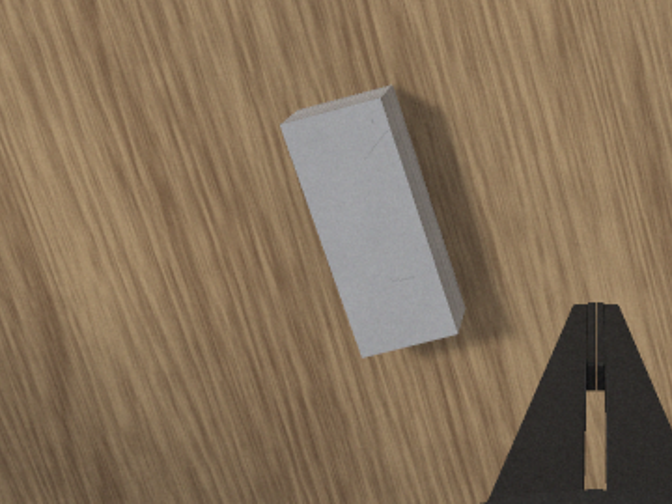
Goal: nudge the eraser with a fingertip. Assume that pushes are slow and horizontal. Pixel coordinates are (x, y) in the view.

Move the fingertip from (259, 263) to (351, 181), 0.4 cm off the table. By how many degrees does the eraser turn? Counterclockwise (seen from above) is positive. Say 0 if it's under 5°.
-25
